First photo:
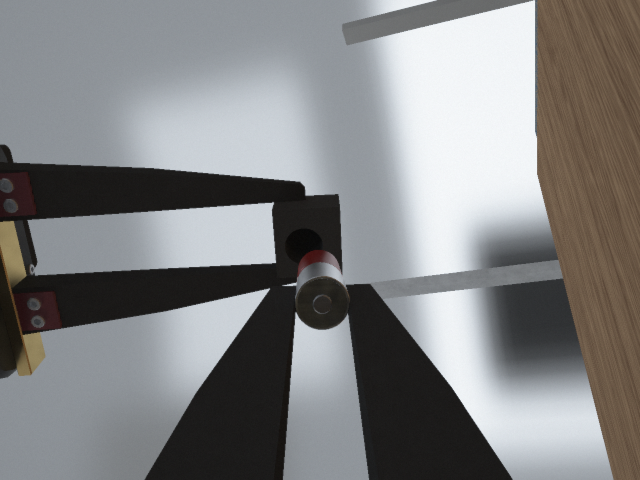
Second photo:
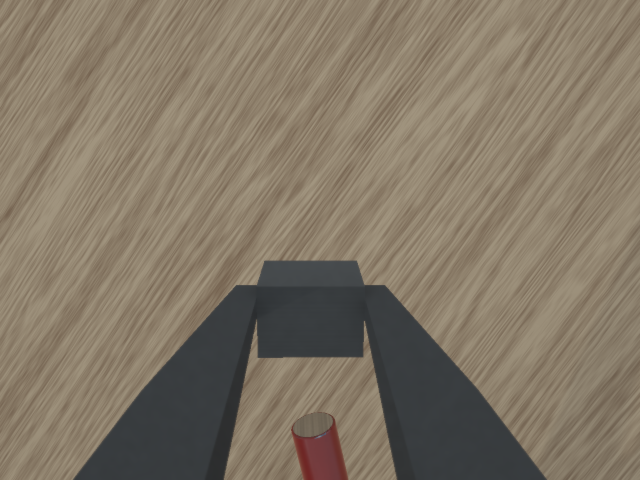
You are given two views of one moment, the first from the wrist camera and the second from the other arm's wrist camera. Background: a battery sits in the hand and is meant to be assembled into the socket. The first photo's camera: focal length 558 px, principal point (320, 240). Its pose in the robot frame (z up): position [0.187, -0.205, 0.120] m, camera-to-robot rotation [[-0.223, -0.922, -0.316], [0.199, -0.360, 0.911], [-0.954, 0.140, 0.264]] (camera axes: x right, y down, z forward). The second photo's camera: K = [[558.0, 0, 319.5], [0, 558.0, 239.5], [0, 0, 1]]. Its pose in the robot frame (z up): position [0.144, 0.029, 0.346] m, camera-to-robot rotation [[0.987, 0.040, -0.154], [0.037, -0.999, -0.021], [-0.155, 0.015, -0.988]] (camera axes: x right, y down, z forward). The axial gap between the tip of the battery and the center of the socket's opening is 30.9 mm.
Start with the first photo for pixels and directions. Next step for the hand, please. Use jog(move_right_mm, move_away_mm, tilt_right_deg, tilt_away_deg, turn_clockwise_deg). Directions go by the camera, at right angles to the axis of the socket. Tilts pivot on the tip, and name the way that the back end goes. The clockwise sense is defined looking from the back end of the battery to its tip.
jog(-5.8, 2.7, -1, 12, 0)
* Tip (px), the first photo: (318, 270)
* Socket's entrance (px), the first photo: (304, 246)
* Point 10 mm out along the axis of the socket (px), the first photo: (303, 255)
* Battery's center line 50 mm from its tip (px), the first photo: (322, 303)
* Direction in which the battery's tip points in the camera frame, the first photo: [-0.02, -0.12, 0.99]
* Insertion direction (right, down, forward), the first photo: [0.00, -0.32, 0.95]
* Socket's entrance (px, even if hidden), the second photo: (305, 340)
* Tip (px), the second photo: (312, 424)
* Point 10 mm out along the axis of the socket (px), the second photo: (306, 372)
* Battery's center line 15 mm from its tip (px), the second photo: (322, 464)
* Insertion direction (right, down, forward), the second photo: [0.00, -0.98, -0.22]
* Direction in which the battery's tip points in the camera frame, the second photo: [-0.20, -0.95, -0.25]
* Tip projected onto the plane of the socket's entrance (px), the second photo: (313, 332)
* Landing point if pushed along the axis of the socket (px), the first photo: (318, 240)
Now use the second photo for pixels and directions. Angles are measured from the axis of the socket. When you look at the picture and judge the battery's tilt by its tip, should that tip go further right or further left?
The tip should go further right.
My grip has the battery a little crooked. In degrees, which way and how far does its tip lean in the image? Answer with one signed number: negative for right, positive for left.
12°
